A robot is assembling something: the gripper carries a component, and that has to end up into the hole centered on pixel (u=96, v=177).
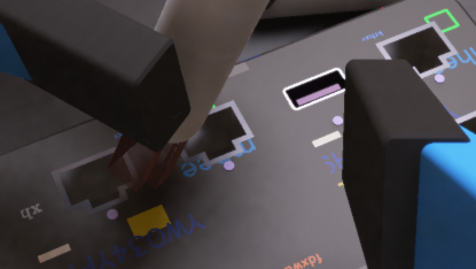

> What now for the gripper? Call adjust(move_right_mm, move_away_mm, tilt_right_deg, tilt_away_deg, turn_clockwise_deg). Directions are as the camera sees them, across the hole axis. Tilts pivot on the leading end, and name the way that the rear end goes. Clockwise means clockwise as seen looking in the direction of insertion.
adjust(-8.2, 2.7, -24, -4, 31)
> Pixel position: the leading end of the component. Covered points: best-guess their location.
(138, 164)
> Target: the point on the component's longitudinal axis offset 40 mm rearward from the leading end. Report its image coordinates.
(214, 6)
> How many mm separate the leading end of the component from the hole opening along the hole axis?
5.5 mm
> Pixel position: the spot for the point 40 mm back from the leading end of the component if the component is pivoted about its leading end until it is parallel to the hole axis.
(112, 28)
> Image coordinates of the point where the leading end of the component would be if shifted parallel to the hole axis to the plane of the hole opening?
(141, 179)
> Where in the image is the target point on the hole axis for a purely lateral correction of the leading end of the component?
(91, 163)
